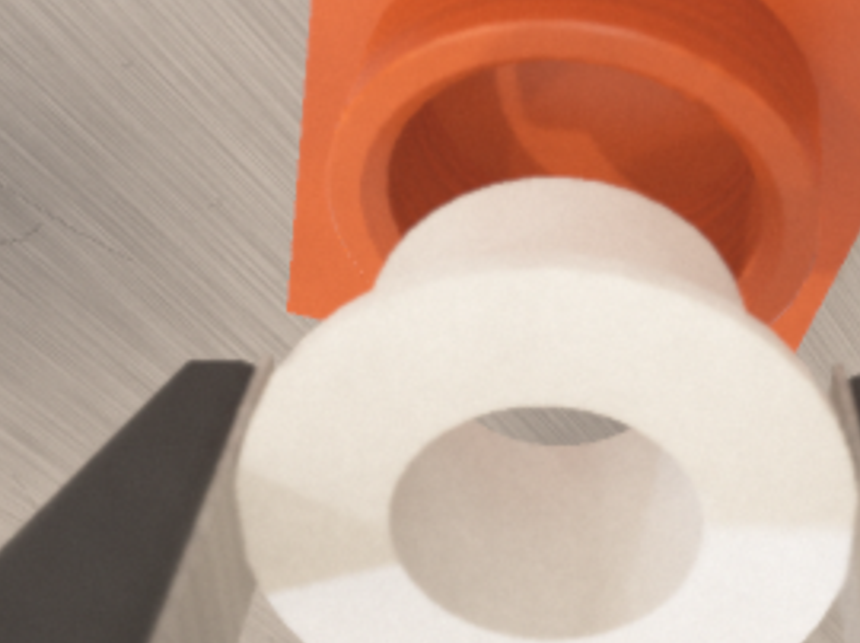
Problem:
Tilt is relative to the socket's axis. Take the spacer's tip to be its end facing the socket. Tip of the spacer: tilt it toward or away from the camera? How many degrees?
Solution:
Toward, 15.2°
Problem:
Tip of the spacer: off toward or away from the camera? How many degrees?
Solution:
Away, 15.2°
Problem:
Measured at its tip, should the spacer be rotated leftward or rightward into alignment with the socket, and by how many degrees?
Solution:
Rightward, 3.5°
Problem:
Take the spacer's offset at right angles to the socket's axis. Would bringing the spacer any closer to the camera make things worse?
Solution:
No
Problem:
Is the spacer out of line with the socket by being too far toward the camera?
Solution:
No
